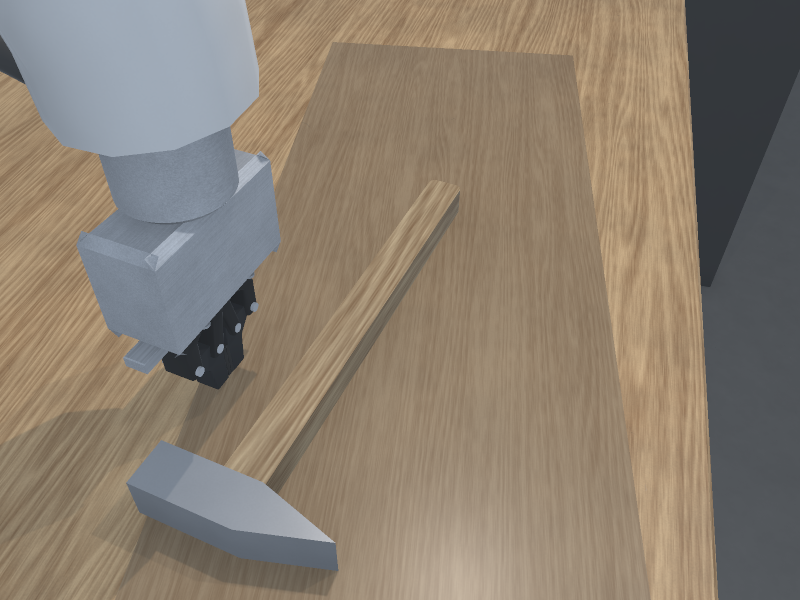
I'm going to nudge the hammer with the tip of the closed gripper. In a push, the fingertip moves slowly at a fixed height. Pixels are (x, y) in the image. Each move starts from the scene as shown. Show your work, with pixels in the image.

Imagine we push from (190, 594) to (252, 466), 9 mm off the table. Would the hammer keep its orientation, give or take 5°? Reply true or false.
Center of mass: (247, 471)
The line of the push goes through the center of mass.
That leaves almost no lever to turn it.
Answer: true

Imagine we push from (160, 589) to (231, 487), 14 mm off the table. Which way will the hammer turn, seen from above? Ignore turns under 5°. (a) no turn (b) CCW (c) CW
Center of mass: (247, 471)
Looking along the push, its line passes 1 mm left of the center of mass.
That leaves almost no lever to turn it.
Answer: a

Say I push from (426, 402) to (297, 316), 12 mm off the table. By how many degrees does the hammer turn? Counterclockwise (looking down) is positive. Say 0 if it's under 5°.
Center of mass: (247, 471)
Looking along the push, its line passes 79 mm right of the center of mass.
Pushing on the right turns it counterclockwise.
Answer: 26

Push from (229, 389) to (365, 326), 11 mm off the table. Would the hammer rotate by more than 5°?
Center of mass: (247, 471)
Looking along the push, its line passes 46 mm left of the center of mass.
Pushing on the left turns it clockwise.
Answer: Yes

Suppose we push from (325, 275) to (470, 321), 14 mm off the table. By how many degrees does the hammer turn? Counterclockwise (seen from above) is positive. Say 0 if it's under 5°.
Center of mass: (247, 471)
Looking along the push, its line passes 123 mm left of the center of mass.
Pushing on the left turns it clockwise.
Answer: -29

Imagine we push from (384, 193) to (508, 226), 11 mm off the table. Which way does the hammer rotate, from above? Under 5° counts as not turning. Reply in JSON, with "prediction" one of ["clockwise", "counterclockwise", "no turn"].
Center of mass: (247, 471)
Looking along the push, its line passes 211 mm left of the center of mass.
Pushing on the left turns it clockwise.
Answer: {"prediction": "clockwise"}

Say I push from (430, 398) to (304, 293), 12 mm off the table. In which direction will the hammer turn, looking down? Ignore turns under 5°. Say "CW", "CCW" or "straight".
Center of mass: (247, 471)
Looking along the push, its line passes 86 mm right of the center of mass.
Pushing on the right turns it counterclockwise.
Answer: CCW

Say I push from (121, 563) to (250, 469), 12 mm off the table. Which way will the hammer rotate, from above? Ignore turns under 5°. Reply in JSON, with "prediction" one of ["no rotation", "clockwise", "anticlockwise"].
Center of mass: (247, 471)
The line of the push goes through the center of mass.
That leaves almost no lever to turn it.
Answer: {"prediction": "no rotation"}
